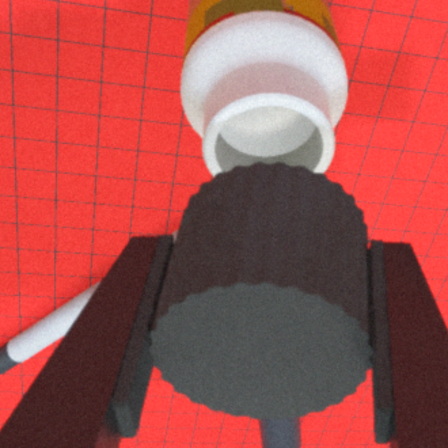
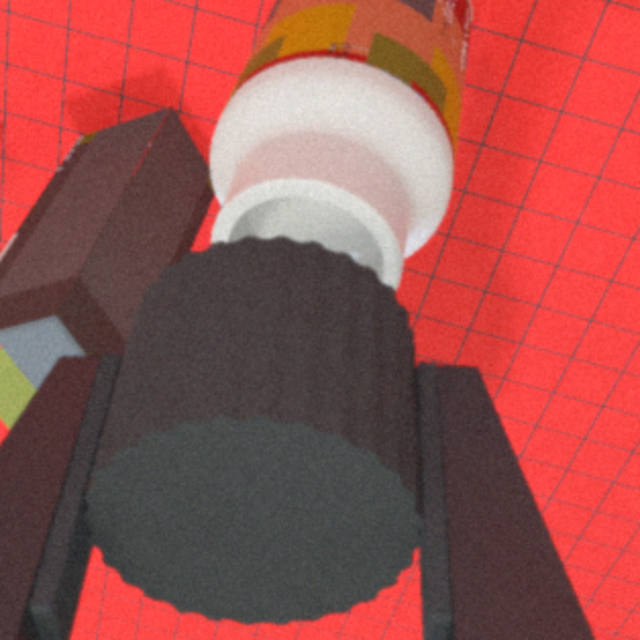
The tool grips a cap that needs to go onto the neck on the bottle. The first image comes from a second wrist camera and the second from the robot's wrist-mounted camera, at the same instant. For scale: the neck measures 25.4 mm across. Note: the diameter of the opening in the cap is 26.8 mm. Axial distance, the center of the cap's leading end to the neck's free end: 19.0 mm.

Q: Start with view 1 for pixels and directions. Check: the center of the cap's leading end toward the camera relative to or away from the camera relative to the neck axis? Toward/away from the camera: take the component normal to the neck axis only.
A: away
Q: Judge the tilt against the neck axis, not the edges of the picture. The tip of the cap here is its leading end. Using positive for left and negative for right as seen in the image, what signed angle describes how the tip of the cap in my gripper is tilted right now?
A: -7°
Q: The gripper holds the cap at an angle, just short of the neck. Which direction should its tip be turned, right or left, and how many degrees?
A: Left, 7 degrees
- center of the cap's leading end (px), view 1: (275, 233)
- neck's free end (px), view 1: (269, 149)
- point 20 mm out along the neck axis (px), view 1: (274, 224)
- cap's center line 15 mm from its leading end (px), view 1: (267, 303)
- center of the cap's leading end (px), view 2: (274, 344)
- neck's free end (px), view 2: (305, 260)
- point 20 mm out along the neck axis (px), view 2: (273, 371)
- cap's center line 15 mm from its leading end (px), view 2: (262, 449)
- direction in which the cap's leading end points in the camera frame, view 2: [0.01, -0.59, 0.81]
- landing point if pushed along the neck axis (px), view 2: (304, 241)
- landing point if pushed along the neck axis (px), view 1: (270, 162)
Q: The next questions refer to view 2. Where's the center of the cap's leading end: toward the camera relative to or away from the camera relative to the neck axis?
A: toward
